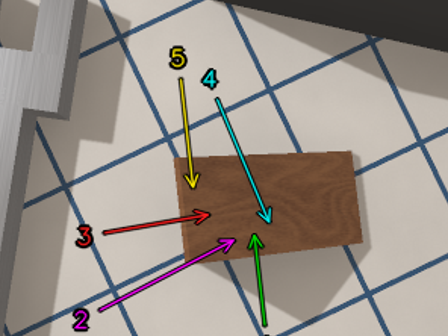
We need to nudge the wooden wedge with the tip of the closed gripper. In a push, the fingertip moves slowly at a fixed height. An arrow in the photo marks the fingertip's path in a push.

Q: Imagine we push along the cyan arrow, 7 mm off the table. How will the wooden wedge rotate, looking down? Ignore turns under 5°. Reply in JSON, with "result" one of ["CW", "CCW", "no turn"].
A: {"result": "CW"}

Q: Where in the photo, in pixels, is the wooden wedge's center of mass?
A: (249, 207)

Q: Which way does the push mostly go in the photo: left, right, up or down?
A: down

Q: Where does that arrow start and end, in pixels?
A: From (217, 99) to (268, 221)
